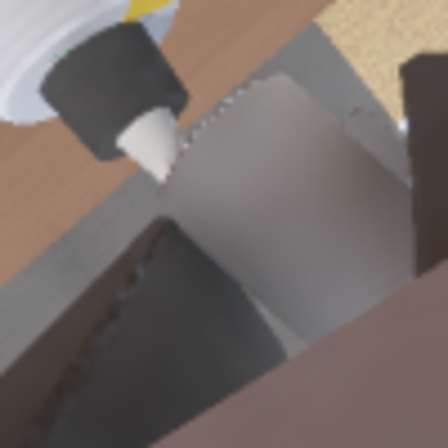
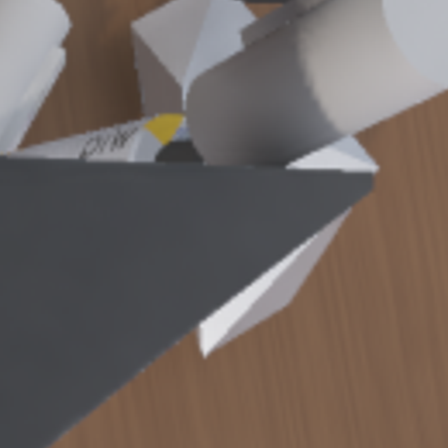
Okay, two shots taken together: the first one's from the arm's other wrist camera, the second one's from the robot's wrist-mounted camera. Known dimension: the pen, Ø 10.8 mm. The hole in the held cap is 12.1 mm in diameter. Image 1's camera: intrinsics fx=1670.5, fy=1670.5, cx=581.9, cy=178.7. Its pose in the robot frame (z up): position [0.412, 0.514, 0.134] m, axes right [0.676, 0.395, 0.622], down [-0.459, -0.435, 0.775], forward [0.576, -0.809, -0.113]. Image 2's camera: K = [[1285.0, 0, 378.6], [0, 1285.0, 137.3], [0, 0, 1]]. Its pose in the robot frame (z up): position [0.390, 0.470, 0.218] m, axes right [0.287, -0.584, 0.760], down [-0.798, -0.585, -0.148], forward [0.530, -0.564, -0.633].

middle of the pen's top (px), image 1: (177, 171)
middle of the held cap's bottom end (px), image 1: (224, 143)
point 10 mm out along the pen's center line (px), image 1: (246, 260)
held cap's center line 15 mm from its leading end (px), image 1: (353, 258)
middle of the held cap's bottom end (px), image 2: (231, 125)
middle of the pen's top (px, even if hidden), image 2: (244, 166)
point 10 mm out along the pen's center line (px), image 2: (298, 155)
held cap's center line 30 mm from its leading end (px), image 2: (395, 38)
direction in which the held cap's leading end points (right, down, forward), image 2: [-0.71, 0.33, 0.62]
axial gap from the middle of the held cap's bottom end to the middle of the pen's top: 1.6 mm
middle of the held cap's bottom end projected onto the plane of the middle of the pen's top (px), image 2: (222, 127)
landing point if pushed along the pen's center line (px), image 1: (213, 129)
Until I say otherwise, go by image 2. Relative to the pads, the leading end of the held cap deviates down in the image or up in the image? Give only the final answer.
down
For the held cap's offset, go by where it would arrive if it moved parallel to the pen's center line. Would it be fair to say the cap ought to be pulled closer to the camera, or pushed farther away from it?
pushed
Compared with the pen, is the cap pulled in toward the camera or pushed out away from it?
Pulled in
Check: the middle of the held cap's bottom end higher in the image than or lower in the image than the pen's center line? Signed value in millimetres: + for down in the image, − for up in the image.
-5.6
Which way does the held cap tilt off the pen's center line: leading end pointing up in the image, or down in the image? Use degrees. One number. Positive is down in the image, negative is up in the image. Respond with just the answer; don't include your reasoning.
11
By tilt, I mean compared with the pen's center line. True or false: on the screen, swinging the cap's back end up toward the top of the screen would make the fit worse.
True
